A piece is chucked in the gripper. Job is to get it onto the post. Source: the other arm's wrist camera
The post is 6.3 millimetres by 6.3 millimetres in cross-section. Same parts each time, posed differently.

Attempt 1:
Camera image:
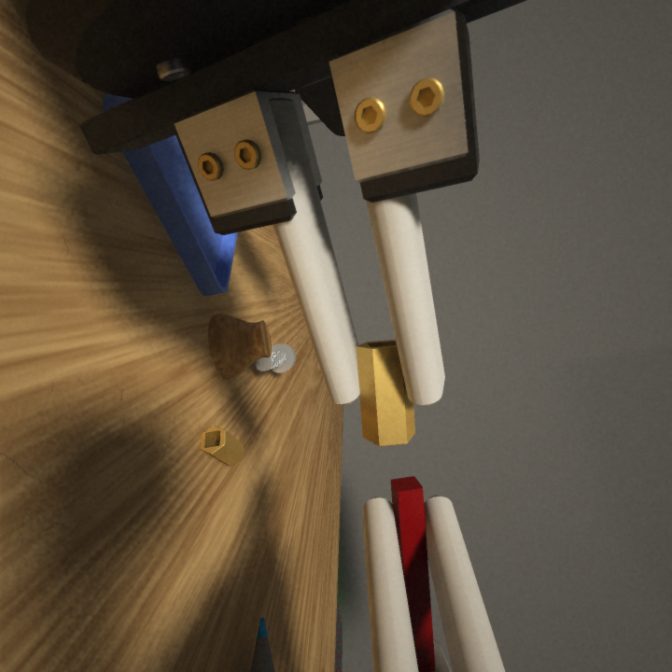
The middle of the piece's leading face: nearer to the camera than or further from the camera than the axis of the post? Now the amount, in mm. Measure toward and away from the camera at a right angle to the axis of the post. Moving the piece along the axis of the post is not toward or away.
0.7 mm further
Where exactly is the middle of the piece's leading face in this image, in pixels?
(389, 436)
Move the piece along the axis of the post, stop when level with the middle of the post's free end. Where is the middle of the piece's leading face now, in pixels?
(392, 482)

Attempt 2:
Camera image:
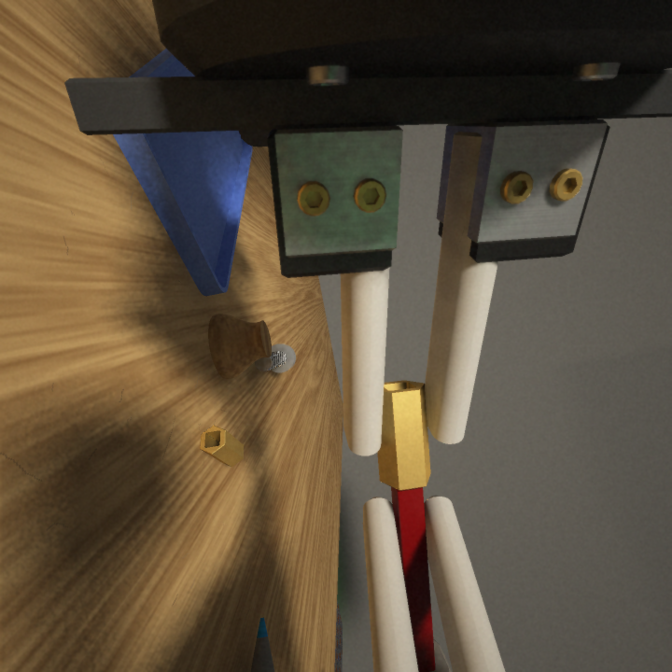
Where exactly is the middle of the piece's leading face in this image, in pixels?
(405, 478)
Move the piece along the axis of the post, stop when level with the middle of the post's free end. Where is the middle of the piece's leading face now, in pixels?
(405, 483)

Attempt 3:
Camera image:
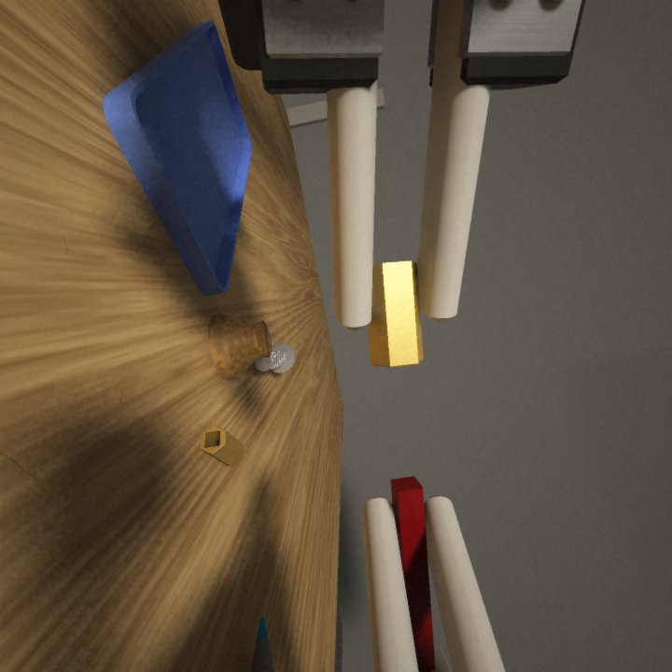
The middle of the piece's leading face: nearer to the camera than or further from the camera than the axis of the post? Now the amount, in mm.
0.0 mm
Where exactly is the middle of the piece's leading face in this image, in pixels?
(397, 362)
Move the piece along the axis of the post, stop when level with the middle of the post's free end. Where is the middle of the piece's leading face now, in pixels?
(406, 483)

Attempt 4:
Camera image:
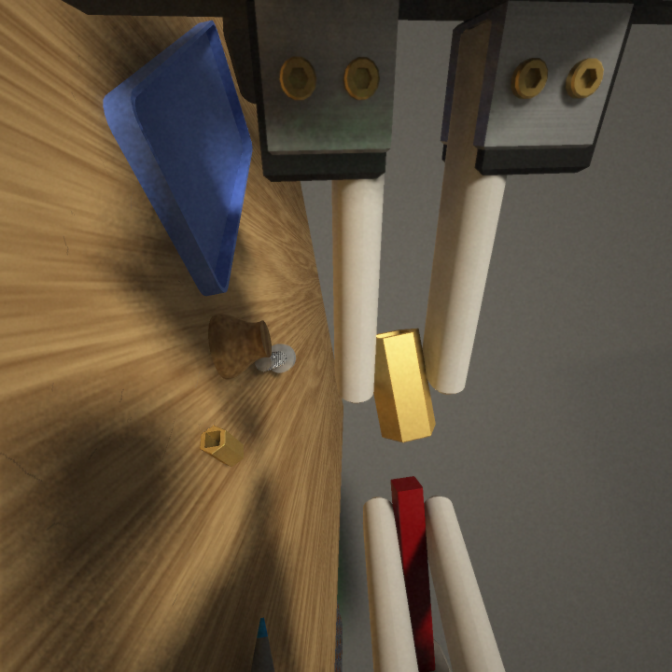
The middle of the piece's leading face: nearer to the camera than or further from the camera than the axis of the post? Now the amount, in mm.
4.1 mm nearer
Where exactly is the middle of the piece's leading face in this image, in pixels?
(409, 431)
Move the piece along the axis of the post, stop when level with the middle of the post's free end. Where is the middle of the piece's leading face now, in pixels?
(413, 492)

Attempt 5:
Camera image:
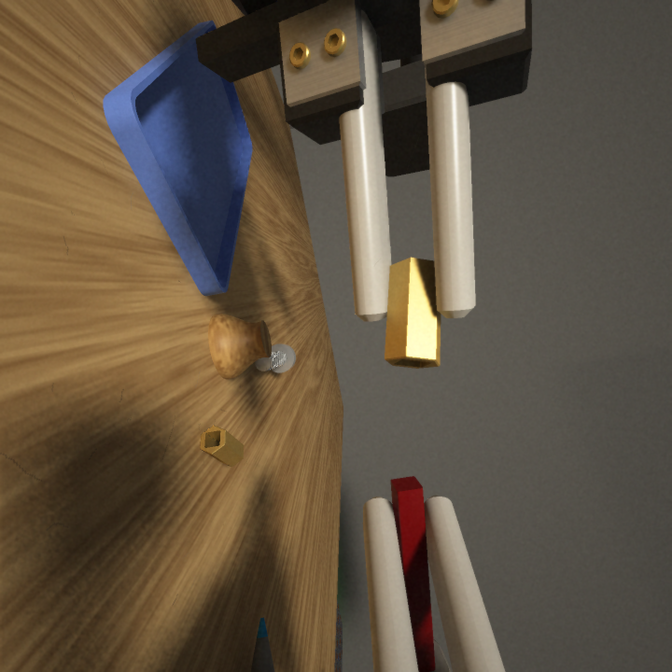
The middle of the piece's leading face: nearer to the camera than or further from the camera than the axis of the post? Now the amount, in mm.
4.3 mm nearer
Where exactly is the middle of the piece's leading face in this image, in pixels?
(412, 363)
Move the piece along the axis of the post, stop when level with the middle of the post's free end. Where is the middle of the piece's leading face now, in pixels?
(421, 492)

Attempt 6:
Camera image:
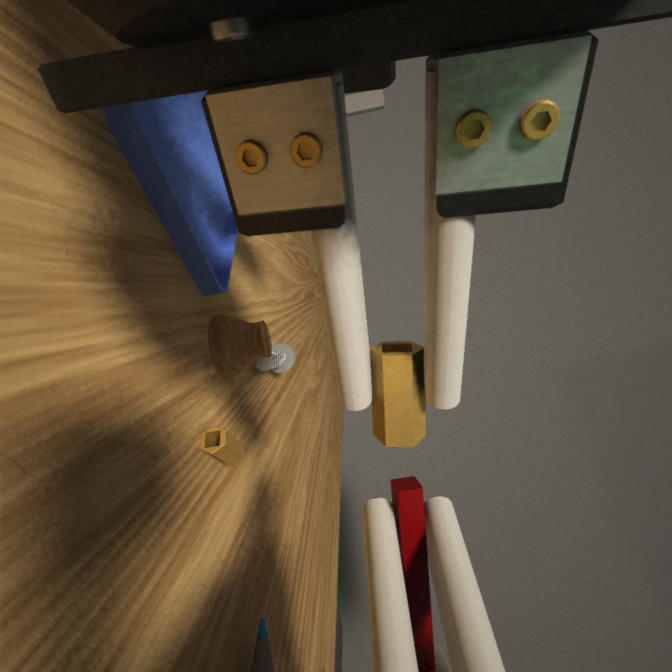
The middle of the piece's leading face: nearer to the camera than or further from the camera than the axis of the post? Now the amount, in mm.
2.5 mm further
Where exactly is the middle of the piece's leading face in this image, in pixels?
(399, 436)
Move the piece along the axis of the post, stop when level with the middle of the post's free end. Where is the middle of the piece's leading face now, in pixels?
(402, 478)
